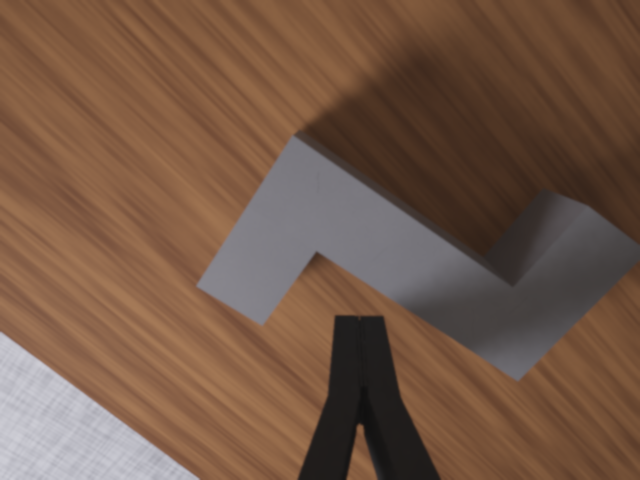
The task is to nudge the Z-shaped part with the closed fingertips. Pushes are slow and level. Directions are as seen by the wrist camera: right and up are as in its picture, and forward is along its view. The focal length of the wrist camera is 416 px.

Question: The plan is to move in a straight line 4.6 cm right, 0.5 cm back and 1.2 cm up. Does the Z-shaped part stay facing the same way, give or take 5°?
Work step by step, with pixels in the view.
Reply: The push goes from [357, 336] to [497, 303].
In the view, it goes mostly right.
The center of mass is at [407, 254]. Projected to the push's height, it's at [410, 259].
The push's line passes below the center of mass.
Pushing right, below the center of mass, turns it counterclockwise.
Answer: No.

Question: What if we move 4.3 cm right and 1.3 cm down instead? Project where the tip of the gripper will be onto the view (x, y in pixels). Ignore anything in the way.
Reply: [481, 373]

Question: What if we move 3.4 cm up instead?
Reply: [357, 236]
